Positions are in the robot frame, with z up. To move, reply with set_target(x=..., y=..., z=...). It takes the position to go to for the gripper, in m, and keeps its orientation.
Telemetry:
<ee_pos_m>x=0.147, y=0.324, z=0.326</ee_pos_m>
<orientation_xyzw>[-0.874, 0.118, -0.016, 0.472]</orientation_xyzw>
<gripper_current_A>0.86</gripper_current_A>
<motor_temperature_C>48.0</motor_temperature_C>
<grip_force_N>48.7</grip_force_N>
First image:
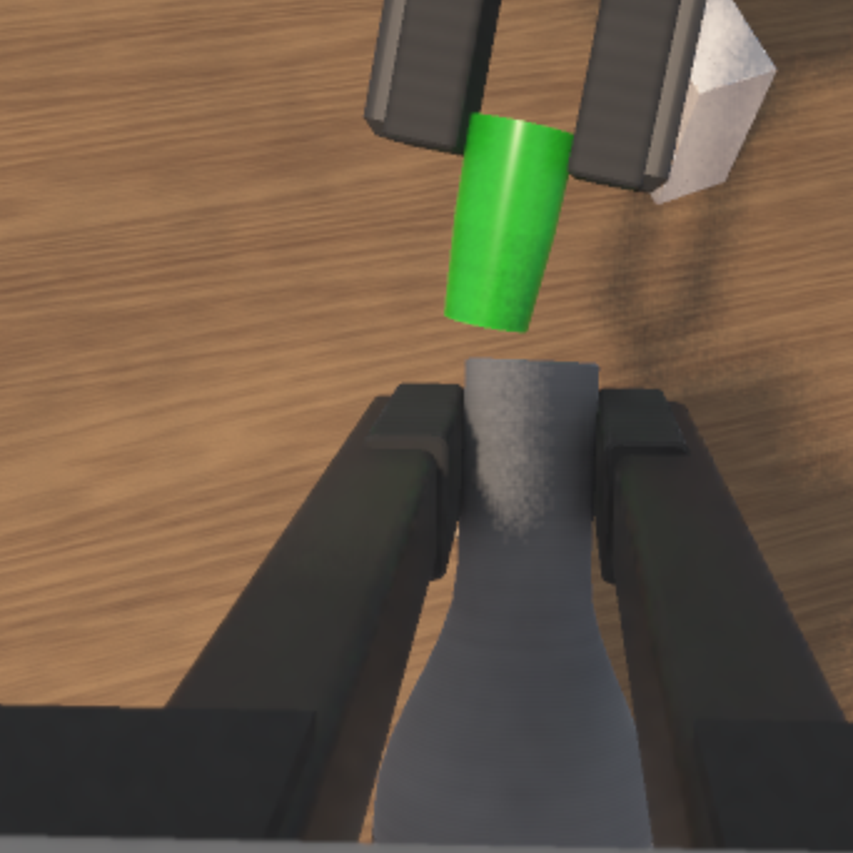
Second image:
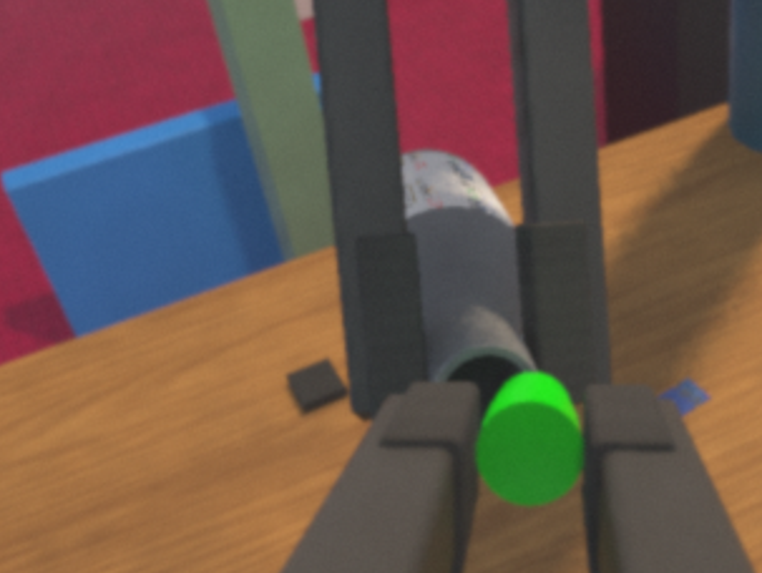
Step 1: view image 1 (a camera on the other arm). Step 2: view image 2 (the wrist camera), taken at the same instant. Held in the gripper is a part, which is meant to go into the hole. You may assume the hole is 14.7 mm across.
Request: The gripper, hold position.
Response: set_target(x=0.147, y=0.324, z=0.326)
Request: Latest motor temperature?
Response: 48.0 C
